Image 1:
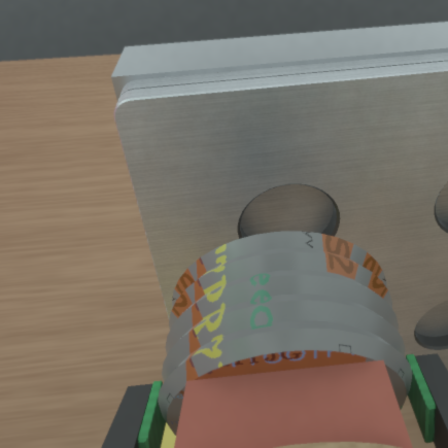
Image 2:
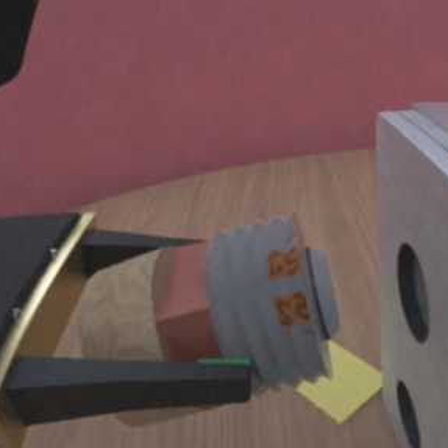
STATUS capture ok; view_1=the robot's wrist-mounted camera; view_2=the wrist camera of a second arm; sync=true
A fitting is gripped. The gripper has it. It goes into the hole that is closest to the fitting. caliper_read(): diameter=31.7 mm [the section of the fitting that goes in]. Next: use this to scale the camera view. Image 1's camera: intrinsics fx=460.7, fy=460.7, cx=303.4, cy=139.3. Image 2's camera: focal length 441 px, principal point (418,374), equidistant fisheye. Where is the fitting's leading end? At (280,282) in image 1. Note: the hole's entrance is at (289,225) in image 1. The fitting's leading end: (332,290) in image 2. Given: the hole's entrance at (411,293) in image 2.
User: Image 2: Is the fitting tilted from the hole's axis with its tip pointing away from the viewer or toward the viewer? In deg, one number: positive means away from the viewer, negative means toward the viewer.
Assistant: -7
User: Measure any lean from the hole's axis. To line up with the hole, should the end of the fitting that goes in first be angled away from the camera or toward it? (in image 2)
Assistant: away
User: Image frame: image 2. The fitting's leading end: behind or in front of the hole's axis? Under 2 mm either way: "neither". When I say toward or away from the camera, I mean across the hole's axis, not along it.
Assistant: behind
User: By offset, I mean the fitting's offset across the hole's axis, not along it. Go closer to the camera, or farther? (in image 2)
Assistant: Closer.
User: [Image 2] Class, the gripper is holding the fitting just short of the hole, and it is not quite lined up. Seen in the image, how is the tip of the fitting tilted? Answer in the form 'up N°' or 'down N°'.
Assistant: up 2°
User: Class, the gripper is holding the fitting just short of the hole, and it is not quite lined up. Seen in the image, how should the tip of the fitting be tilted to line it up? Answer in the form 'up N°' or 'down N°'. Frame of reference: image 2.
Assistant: down 2°
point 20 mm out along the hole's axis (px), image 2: (353,304)
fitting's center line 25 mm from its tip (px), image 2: (260,308)
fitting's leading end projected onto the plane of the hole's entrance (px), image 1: (270,222)
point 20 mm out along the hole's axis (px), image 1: (299,270)
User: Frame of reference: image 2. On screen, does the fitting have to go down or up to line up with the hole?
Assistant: Down
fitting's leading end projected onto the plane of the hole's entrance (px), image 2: (406,277)
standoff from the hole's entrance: 0.0255 m
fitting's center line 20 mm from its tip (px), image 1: (285,349)
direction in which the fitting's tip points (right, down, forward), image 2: [0.97, -0.23, 0.12]
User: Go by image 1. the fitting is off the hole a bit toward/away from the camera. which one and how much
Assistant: toward, 3.1 mm
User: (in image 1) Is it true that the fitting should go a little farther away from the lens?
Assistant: Yes
